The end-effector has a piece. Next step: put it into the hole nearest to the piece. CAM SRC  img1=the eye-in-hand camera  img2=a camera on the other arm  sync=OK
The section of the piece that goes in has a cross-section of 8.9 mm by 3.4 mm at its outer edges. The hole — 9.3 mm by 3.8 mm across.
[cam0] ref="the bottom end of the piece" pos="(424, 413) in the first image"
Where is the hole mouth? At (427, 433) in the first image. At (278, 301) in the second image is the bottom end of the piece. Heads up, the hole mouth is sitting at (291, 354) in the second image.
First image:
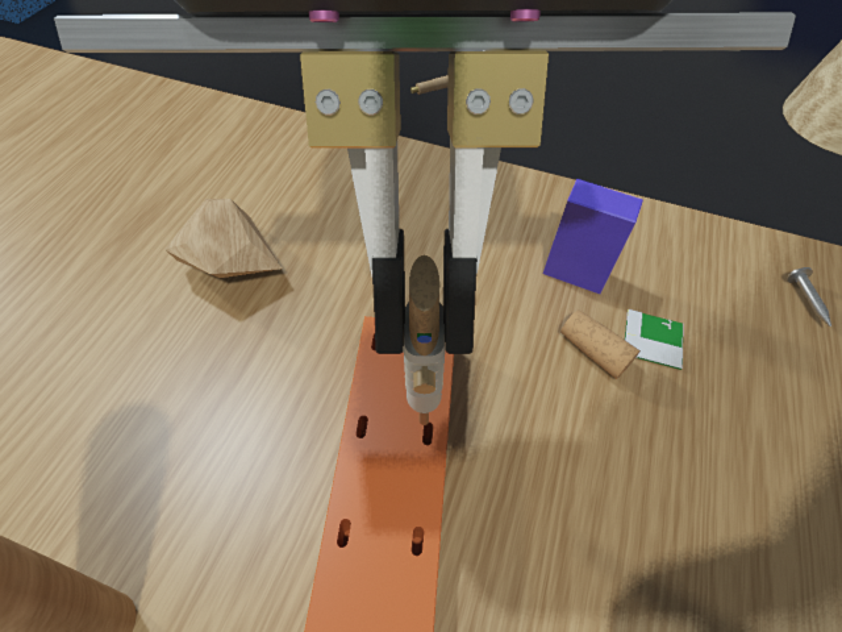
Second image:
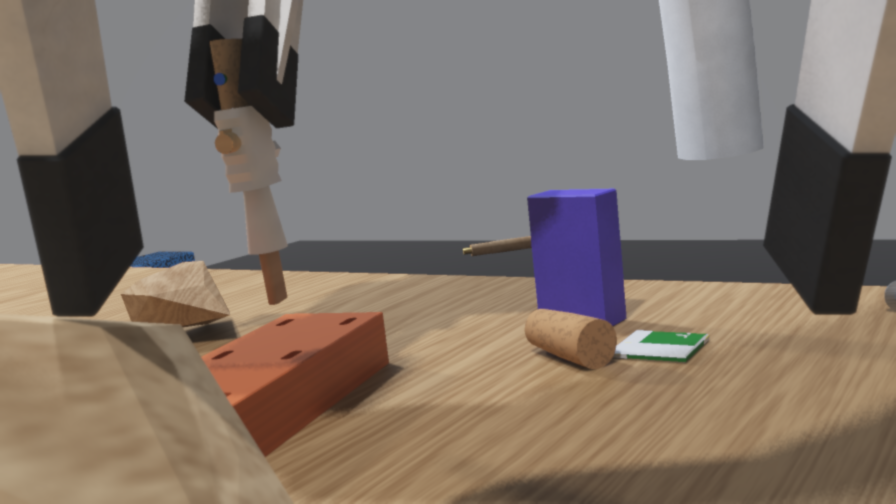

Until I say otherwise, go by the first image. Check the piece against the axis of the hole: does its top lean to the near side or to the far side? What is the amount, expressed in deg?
2° to the near side
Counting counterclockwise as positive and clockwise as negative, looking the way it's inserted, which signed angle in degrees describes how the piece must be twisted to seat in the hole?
-6°
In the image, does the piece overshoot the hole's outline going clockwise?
No.
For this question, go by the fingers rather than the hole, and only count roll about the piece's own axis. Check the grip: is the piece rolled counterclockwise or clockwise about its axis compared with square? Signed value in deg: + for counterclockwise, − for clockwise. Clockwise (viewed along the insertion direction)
0
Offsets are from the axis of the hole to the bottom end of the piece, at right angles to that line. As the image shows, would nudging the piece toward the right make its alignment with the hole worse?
No
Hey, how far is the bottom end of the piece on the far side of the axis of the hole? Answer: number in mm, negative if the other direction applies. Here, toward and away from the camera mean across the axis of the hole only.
+0.3
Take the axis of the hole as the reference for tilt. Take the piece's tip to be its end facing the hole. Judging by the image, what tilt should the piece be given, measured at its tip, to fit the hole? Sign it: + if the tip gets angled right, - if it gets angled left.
-2°
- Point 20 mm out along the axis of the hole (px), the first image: (430, 410)
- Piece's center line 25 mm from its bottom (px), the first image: (424, 382)
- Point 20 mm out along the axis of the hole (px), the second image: (282, 290)
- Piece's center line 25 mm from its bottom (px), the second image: (262, 219)
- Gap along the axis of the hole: 16.7 mm
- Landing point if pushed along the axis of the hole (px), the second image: (286, 354)
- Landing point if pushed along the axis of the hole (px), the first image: (422, 432)
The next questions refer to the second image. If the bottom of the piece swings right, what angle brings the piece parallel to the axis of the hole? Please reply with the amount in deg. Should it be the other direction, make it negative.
-3
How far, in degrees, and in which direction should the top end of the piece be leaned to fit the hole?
3° to the right
